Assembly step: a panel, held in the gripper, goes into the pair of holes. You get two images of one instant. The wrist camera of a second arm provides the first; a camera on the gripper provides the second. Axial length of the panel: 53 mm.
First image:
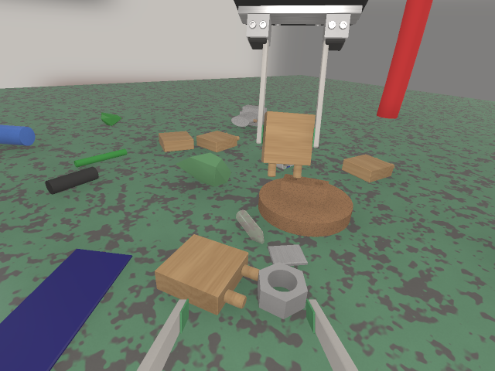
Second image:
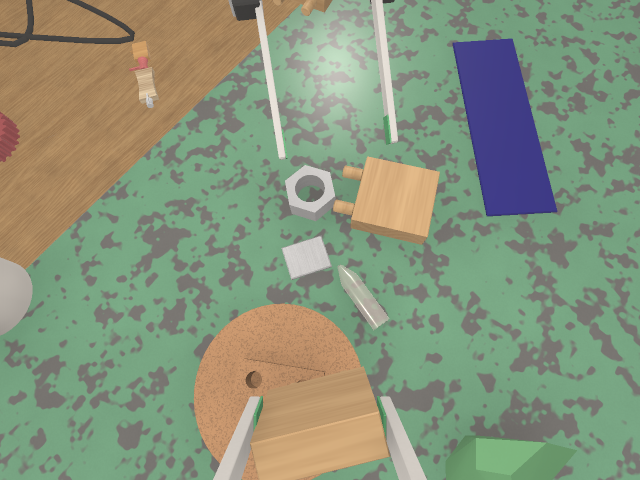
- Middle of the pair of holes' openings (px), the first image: (305, 181)
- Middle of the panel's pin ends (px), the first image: (284, 177)
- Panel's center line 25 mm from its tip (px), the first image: (286, 147)
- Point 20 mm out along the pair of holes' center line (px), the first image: (308, 159)
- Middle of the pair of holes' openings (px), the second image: (278, 384)
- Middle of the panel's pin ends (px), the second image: (320, 383)
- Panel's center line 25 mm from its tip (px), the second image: (320, 409)
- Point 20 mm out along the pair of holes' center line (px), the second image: (271, 386)
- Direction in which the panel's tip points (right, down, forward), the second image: [0.00, 0.00, 1.00]
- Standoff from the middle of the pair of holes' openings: 1 mm
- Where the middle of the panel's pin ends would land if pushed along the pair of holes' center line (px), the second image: (320, 383)
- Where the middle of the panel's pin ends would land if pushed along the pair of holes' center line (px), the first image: (284, 178)
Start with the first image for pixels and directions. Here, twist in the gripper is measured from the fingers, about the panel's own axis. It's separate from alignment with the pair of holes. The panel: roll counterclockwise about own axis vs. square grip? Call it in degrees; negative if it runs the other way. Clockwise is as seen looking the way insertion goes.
14
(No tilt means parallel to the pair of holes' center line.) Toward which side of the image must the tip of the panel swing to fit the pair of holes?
Left
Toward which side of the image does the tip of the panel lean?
Right
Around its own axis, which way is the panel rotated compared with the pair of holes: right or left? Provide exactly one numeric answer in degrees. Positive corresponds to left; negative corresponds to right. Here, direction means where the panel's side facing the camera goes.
-23
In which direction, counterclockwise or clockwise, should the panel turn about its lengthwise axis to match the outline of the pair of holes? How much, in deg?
23 degrees clockwise
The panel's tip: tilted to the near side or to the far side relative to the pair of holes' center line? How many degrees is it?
18 degrees to the near side
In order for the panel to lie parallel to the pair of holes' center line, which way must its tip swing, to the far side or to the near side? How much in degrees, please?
18 degrees to the far side
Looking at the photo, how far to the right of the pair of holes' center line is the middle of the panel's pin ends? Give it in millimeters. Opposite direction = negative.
-18
